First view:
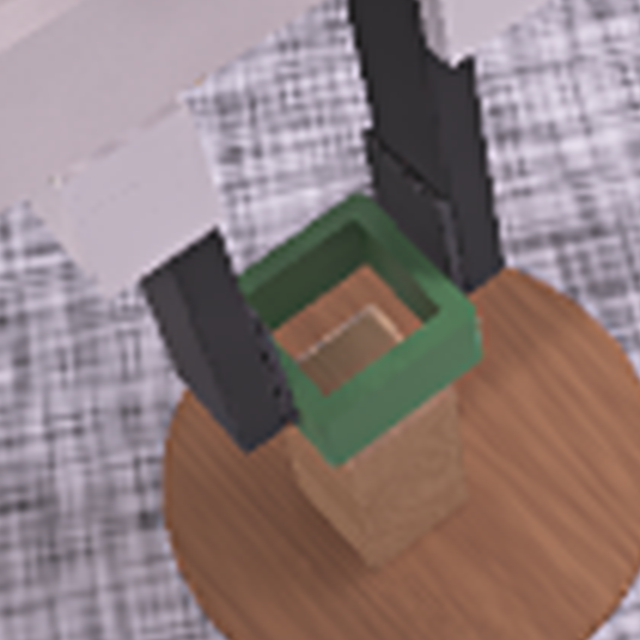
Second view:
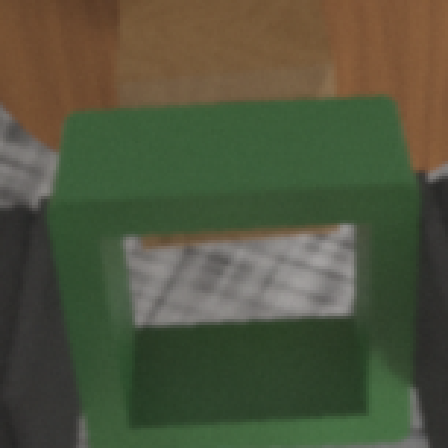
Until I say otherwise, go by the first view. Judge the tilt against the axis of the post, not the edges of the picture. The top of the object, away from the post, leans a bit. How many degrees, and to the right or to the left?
2° to the left
